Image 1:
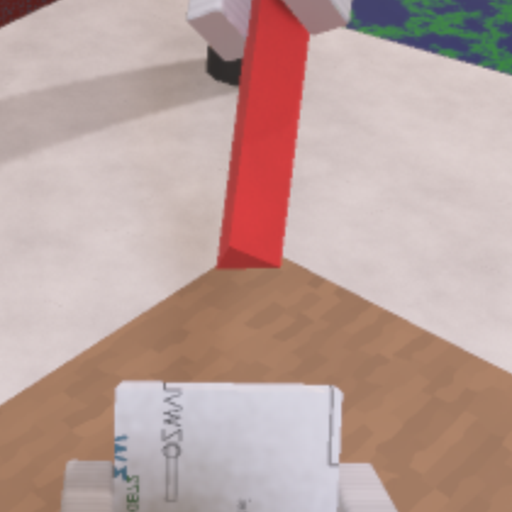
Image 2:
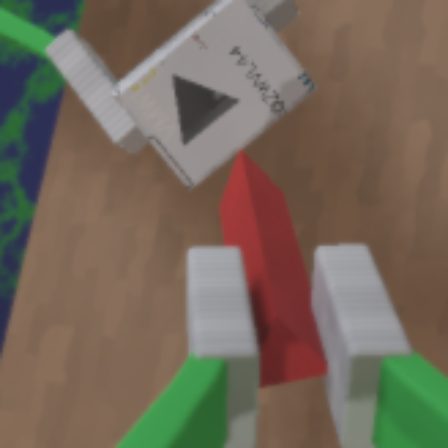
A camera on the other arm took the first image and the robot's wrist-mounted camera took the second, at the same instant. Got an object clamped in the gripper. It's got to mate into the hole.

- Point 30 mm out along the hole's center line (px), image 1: (251, 240)
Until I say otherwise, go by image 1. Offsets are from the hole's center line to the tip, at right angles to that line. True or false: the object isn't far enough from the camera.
False
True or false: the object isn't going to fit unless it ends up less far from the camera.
True
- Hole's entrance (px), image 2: (198, 107)
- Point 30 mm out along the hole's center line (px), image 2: (201, 122)
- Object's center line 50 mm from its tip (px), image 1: (268, 51)
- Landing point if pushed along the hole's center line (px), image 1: (237, 389)
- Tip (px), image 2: (247, 182)
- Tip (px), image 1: (241, 261)
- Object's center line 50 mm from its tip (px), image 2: (268, 282)
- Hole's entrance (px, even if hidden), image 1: (246, 386)
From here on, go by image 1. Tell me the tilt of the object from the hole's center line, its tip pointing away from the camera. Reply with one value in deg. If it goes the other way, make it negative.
-10.4
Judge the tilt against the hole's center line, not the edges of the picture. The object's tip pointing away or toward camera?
toward
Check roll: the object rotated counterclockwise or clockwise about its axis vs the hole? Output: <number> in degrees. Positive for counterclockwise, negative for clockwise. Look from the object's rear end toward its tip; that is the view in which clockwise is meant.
-25.7
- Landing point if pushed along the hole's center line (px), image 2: (239, 161)
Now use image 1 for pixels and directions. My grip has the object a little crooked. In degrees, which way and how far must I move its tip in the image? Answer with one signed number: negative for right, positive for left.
-5.2°
